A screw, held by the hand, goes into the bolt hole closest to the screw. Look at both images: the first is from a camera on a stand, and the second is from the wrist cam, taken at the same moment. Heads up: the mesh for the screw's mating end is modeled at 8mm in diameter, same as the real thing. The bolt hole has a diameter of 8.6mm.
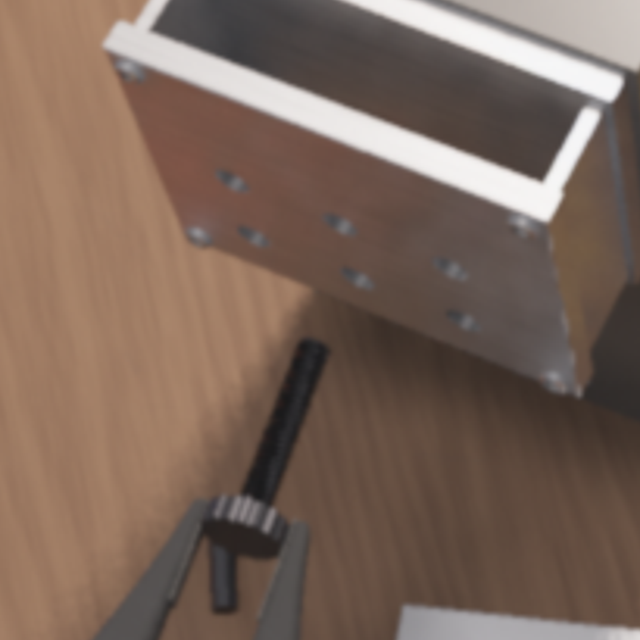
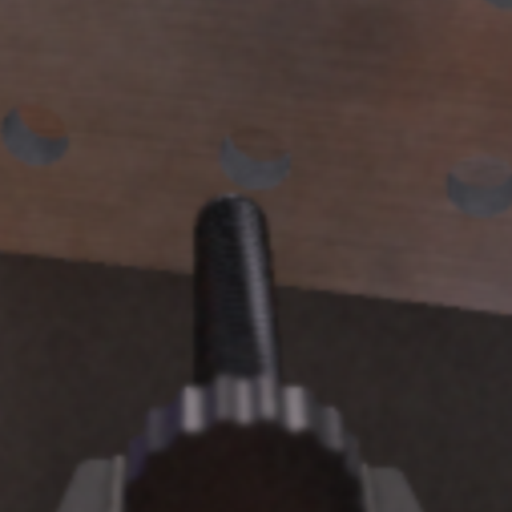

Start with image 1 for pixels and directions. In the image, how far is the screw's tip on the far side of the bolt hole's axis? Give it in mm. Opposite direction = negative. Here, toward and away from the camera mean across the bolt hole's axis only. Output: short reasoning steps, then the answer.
Image 1: leading end at (314, 346), bolt hole at (357, 278)
Image 2: leading end at (231, 224), bolt hole at (254, 159)
Let g be the gap along the axis, d the offset away from image 1's camera, and s the offset to the right in image 1
s ≈ -0.9 mm
In image 1 it looks 17.8 mm out along the axis: 0.94 g + 0.34 d = 17.8
In image 2 it looks 7.4 mm out along the axis: 0.51 g + 0.85 d + 0.12 s = 7.4
Solving: g = 20.1 mm, d = -3.2 mm
Answer: -3.2
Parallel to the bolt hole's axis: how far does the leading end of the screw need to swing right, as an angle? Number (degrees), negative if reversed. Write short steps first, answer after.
Leading end at (314, 346)
30 mm back along its center line: (270, 461)
If it were straight, that would be at (250, 460)
The difference has a component of 18.3 px right
At about 4.59 px/mm, that's 18.3 / 4.59 = 4.0 mm
Its tail end leans asin(4.0 / 30) = 8° that way, so its leading end points left
Answer: 8
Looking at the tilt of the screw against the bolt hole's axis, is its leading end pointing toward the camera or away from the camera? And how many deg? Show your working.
If it were straight, the screw would be seen about 72° from end-on
It's seen about 64° from end-on
Its tail end leans 72 - 64 = 8° toward the camera, so its leading end points away from the camera
Answer: away, 8°
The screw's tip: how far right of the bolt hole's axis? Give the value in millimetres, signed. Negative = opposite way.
-0.9
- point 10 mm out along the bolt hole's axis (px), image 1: (336, 314)
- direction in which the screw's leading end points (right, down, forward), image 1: [0.24, -0.81, 0.53]
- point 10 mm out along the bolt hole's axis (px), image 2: (242, 202)
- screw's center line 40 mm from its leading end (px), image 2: (241, 447)
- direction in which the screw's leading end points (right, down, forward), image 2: [0.01, -0.53, 0.85]
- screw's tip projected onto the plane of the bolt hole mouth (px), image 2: (257, 135)
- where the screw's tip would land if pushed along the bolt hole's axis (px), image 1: (356, 272)
